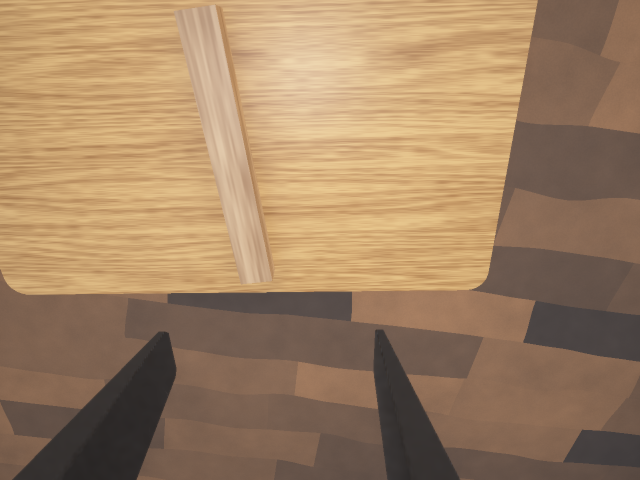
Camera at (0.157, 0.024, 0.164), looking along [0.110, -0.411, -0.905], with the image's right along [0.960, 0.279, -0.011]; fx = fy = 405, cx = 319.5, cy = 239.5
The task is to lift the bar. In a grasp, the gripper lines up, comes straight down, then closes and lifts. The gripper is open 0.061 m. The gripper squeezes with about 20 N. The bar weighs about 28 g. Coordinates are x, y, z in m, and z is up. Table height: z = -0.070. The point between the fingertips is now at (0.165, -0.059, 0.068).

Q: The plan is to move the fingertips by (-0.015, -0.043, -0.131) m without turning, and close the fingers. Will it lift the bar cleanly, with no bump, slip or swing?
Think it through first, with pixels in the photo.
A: Open fingertips: (209, 257) and (305, 256)
Their height above the table: 0.007 m
Way in: clear.
The fingers overlap it by 0.008 m from their tips.
Width at the pads: 0.021 m
Once gripped, the pads press on it head-on.
Weight: about 28 g
Center of mass: (232, 161), 0.062 m horizontally from the middle of where it's gripped
The pads can hold that.
Answer: Yes

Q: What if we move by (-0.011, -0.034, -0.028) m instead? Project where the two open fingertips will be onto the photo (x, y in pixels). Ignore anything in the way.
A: (158, 362) and (311, 360)
